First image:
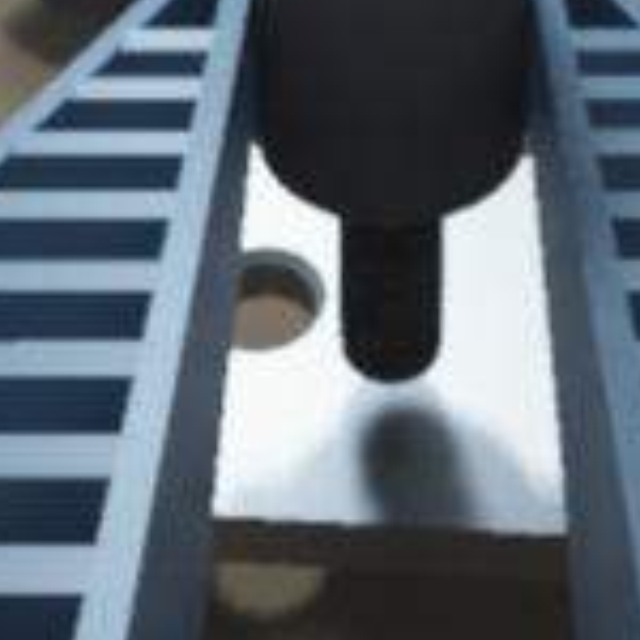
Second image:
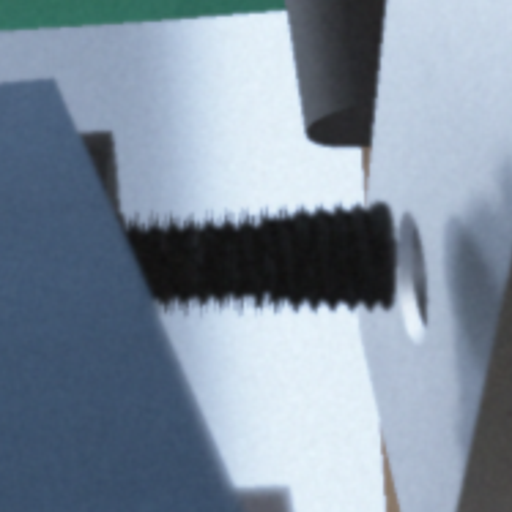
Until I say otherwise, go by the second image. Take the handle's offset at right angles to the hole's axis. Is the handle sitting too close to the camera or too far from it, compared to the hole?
Too close

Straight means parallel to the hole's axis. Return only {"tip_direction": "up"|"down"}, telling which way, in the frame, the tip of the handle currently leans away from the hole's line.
{"tip_direction": "down"}

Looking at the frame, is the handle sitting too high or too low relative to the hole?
Too high

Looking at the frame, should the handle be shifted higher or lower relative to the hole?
Lower

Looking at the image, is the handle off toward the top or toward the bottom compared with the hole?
It's off toward the top of the image.

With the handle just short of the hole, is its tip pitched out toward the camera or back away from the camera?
Out toward the camera

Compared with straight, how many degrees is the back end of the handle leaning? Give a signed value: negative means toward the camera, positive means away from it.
+3°

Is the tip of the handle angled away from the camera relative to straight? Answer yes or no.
no
